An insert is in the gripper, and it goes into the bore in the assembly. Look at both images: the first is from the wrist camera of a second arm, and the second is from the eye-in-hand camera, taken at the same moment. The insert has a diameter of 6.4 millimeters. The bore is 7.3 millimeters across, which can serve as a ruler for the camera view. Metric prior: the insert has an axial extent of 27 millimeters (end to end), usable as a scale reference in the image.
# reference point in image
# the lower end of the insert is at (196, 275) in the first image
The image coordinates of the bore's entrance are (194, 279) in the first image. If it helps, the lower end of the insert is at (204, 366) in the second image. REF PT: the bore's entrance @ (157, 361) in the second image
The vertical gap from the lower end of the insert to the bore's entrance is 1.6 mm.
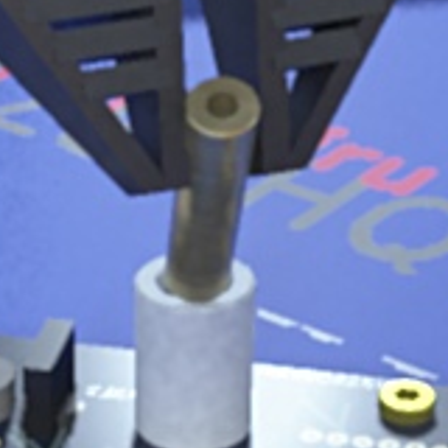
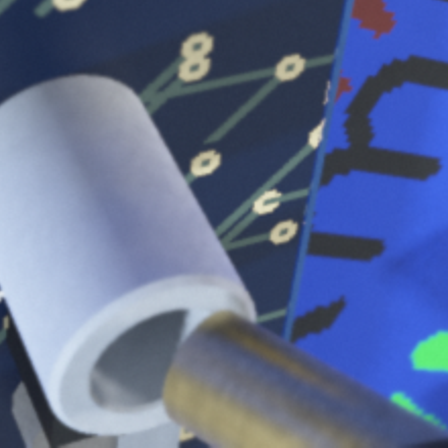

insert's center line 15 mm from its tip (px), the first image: (210, 185)
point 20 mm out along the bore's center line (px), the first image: (196, 92)
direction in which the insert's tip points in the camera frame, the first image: [0.09, 0.47, 0.88]
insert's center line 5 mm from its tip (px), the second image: (277, 409)
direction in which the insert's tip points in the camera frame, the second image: [-0.80, -0.29, 0.52]
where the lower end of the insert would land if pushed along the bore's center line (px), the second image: (192, 343)
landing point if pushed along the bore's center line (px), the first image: (196, 290)
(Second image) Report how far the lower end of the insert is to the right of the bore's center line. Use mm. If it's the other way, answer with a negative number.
2.0
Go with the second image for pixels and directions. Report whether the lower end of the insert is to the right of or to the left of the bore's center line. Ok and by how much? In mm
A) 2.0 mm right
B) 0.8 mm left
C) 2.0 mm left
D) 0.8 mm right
A
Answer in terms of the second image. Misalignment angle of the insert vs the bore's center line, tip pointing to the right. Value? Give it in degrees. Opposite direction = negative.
-27
